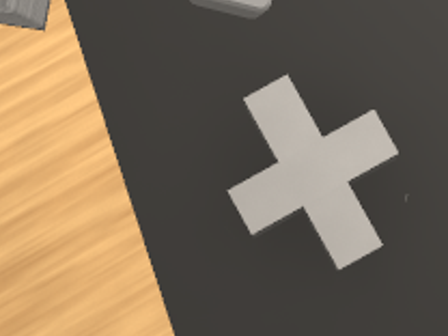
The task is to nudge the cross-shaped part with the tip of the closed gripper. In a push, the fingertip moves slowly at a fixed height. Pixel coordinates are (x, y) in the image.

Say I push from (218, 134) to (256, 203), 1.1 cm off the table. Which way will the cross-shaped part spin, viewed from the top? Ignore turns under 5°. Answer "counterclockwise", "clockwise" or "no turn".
counterclockwise
